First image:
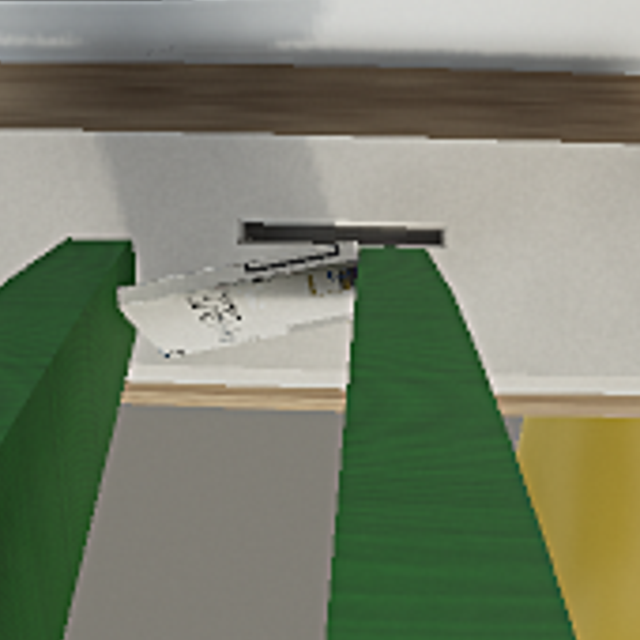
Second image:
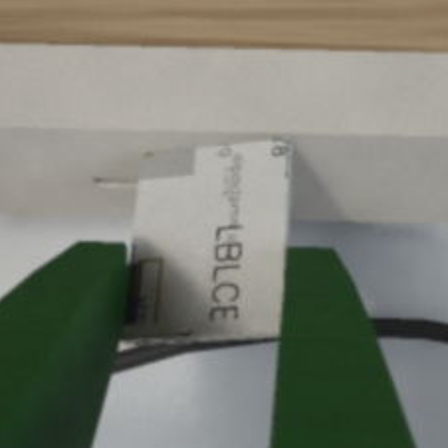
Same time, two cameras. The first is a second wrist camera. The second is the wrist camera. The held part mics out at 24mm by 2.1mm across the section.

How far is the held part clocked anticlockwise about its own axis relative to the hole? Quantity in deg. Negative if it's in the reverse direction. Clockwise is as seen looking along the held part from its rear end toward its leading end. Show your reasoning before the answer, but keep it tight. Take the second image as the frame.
Across its leading end, its midline runs from (144, 155) to (290, 141)
Matched to the hole, that would run from (140, 146) to (292, 150)
So it's rolled about 13° anticlockwise
Answer: 13
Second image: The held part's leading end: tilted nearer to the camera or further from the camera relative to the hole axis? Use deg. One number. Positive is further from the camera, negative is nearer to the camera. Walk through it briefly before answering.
If it were straight, the held part would be seen about 59° from end-on
It's seen about 59° from end-on
Its rear end leans 59 - 59 = 0°
Answer: 0
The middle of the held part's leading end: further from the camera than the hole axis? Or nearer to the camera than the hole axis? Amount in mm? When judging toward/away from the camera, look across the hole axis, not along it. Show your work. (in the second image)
The second image: leading end at (216, 148), hole at (168, 183)
The first image: leading end at (263, 330), hole at (342, 234)
Let g be the gap along the axis, d the offset away from the second image's camera, and s the offset to the right in the second image
s ≈ 7.3 mm
In the second image it looks -6.3 mm out along the axis: 0.87 g + 0.48 d - 0.01 s = -6.3
In the first image it looks -10.2 mm out along the axis: 0.24 g + 0.93 d + 0.27 s = -10.2
Solving: g = 0.1 mm, d = -13.1 mm
Answer: 13.1 mm nearer
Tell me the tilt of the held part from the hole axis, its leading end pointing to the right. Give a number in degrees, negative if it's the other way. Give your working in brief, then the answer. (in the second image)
Leading end at (216, 148)
30 mm back along its center line: (202, 326)
If it were straight, that would be at (203, 326)
The difference has a component of 1.2 px to the left
At about 7.0 px/mm, that's 1.2 / 7.0 = 0.2 mm
Its rear end leans asin(0.2 / 30) = 0° that way
Answer: 0
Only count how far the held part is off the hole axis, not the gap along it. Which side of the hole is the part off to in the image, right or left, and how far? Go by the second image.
Right, 7.3 mm
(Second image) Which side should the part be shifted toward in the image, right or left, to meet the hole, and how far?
Left, 7.3 mm
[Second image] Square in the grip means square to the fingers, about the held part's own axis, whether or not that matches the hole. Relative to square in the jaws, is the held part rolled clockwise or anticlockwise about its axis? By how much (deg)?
13° anticlockwise
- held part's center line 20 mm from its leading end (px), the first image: (248, 297)
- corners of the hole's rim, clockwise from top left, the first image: (242, 221), (442, 226), (442, 246), (241, 241)
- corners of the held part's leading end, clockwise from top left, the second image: (142, 152), (289, 137), (292, 144), (146, 158)
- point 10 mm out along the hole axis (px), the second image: (162, 236)
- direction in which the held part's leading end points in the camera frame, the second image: [0.03, -0.89, 0.46]
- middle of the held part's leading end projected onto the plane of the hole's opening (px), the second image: (216, 147)
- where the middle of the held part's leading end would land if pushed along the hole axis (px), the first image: (263, 330)
